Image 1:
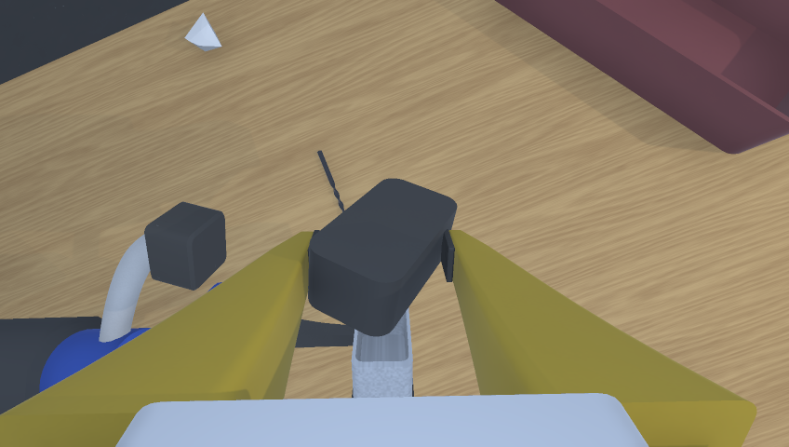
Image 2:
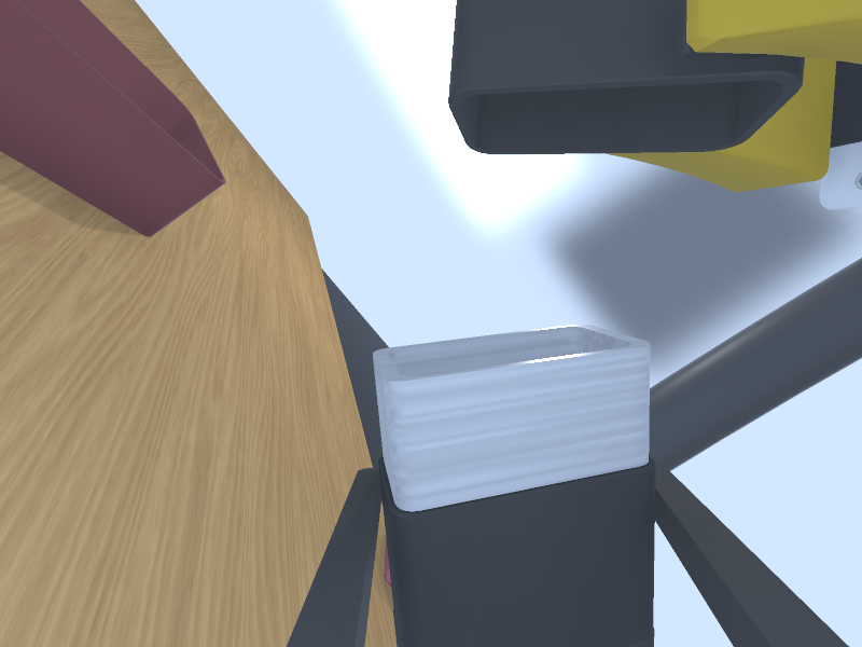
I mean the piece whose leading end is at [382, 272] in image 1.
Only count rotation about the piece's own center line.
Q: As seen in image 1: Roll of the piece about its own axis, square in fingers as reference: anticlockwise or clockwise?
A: clockwise
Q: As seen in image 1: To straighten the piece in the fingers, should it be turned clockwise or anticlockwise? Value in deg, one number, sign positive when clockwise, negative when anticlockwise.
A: -29
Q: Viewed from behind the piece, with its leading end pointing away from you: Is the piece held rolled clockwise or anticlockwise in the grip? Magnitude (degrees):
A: 29° clockwise
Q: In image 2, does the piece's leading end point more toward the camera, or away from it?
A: toward
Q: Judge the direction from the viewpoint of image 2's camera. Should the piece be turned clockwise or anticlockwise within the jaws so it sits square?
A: clockwise
